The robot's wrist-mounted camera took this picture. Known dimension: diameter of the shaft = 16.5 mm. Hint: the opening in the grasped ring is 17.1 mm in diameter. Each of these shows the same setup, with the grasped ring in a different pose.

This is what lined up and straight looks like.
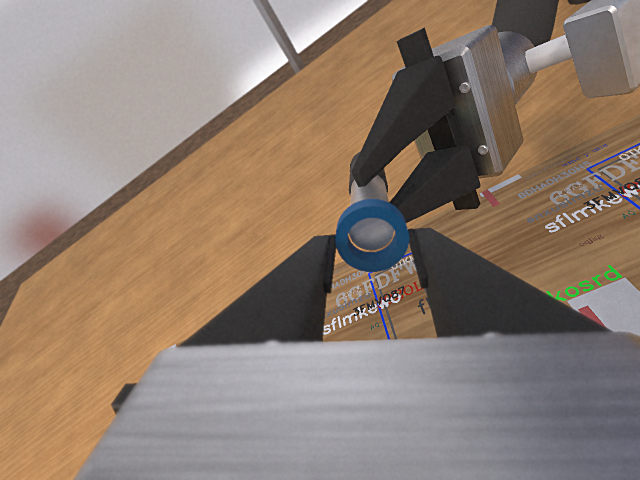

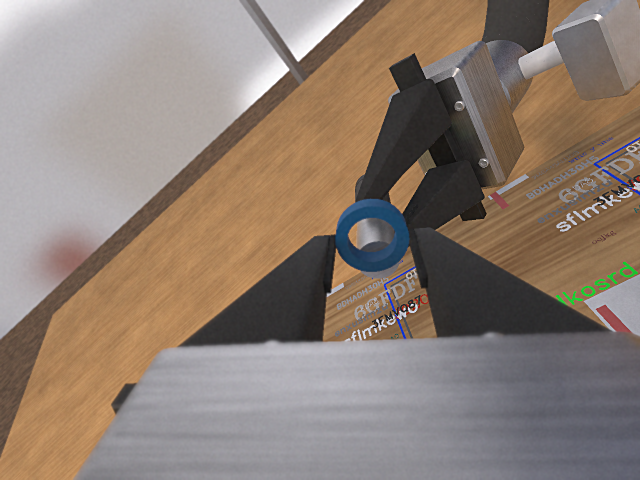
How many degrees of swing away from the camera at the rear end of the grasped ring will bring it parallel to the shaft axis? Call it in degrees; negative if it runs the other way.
0
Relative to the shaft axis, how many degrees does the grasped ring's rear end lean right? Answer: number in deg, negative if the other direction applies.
0
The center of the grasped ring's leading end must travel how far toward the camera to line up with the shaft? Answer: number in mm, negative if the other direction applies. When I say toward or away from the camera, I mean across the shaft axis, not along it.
-13.3
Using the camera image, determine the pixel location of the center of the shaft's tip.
(378, 260)
